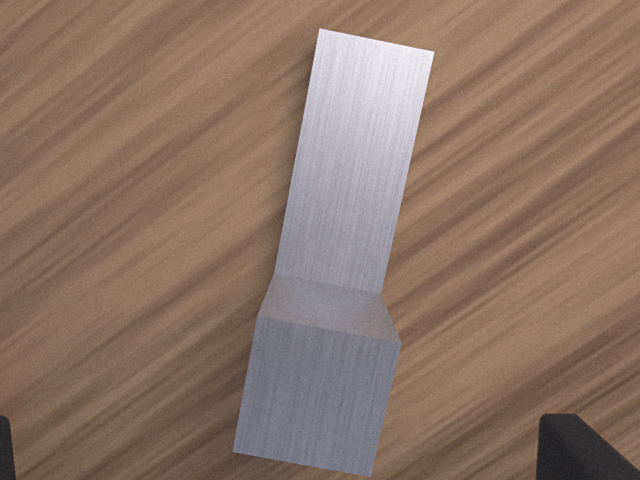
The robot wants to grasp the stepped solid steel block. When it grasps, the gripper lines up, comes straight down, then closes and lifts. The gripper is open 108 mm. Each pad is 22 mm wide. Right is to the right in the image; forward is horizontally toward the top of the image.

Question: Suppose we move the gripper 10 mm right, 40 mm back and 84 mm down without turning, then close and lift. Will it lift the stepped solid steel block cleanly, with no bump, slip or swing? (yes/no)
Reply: no

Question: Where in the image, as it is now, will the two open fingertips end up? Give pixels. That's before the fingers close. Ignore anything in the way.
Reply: (180, 433) and (467, 432)

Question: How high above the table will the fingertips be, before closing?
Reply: 27 mm
